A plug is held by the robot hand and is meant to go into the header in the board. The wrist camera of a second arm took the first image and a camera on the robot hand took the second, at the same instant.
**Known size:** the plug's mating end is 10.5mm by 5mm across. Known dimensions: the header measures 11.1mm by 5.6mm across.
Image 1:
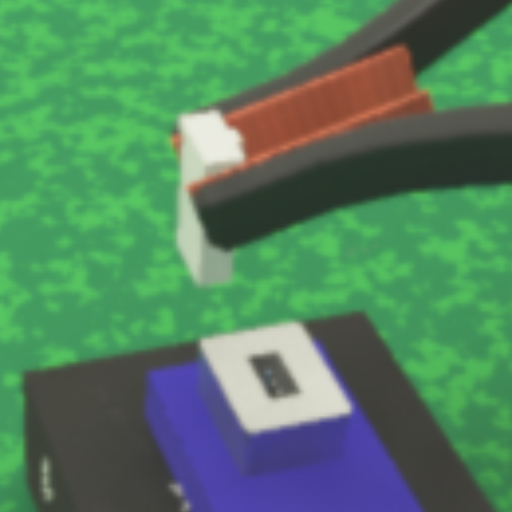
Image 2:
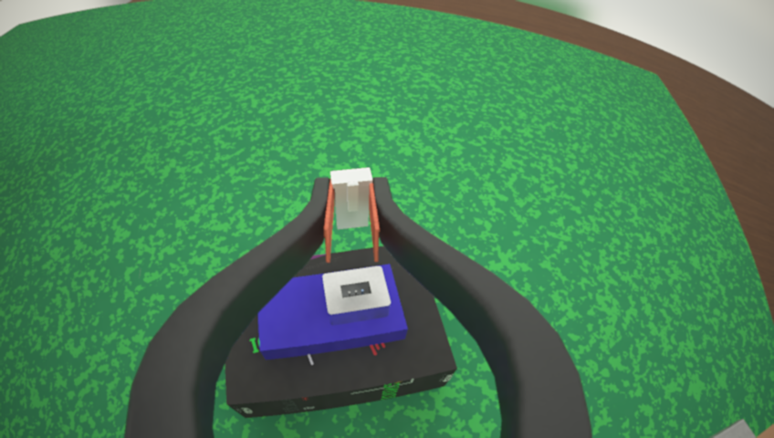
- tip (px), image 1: (203, 264)
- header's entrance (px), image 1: (274, 375)
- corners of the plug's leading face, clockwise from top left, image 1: (177, 246), (209, 241), (231, 283), (198, 288)
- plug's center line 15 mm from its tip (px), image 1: (209, 178)
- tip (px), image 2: (351, 222)
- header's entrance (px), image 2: (355, 289)
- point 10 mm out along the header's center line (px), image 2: (355, 275)
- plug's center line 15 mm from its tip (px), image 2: (351, 191)
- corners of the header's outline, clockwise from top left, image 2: (340, 285), (369, 280), (371, 293), (342, 297)
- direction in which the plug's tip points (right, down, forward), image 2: [-0.05, 0.66, 0.75]
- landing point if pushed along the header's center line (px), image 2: (352, 261)
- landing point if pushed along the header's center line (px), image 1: (196, 385)

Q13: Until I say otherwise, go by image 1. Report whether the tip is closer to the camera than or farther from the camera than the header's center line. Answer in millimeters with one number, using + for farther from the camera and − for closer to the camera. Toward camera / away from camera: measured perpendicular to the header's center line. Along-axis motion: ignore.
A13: -4.0

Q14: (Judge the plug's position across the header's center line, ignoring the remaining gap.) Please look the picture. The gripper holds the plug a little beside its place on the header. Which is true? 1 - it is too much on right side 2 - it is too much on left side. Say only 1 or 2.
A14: 2

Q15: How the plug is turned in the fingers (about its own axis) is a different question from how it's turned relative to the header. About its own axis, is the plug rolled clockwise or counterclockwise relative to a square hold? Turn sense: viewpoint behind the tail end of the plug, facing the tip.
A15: counterclockwise

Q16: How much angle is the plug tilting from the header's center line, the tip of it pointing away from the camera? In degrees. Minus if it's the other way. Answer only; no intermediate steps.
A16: 0

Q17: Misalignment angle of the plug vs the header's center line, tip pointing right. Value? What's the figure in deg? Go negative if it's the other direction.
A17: 0
